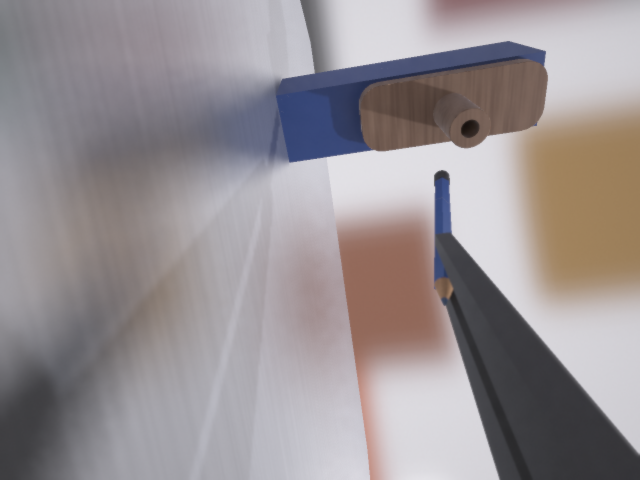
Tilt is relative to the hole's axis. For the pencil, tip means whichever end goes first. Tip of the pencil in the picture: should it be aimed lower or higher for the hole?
lower
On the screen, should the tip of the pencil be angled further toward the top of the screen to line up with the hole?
No
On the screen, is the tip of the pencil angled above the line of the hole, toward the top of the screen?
Yes
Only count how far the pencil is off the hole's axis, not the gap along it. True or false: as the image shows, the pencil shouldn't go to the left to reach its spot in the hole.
True
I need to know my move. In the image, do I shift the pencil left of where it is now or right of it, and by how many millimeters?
Right of it, 12.3 mm
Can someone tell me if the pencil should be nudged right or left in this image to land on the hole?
It should be nudged right.
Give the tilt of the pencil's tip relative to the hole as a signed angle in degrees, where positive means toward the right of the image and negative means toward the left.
+14°
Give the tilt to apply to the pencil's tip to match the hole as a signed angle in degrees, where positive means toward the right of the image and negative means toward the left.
-14°
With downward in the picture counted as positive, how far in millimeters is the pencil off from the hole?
+21.0 mm
